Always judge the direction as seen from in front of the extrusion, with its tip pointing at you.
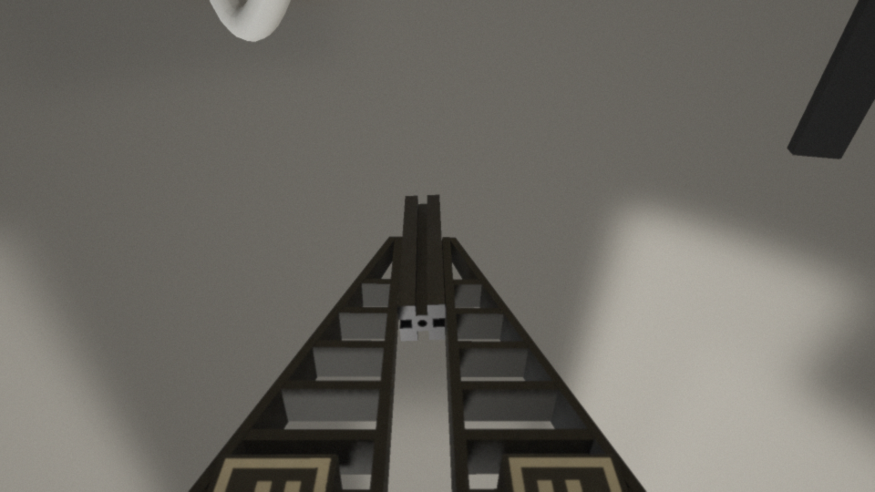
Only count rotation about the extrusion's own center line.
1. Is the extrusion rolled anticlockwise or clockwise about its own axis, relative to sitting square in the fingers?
clockwise
